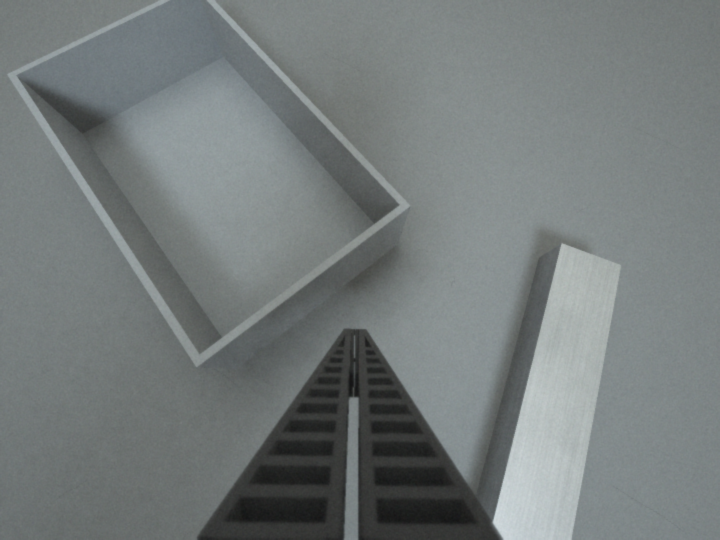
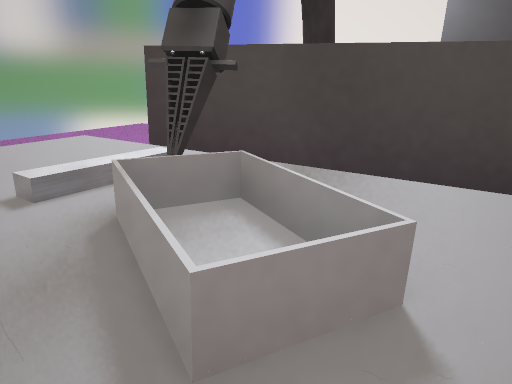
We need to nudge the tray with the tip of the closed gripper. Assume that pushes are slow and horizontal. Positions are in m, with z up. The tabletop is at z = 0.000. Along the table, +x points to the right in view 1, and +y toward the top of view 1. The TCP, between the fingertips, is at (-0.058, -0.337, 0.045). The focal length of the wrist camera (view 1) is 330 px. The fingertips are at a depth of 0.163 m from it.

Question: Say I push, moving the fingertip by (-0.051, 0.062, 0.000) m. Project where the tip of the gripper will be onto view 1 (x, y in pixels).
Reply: (262, 224)

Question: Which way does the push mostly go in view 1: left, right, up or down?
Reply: up

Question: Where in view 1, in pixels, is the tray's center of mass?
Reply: (221, 172)

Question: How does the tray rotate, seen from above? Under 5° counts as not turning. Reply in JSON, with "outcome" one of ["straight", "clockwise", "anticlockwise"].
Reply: {"outcome": "straight"}
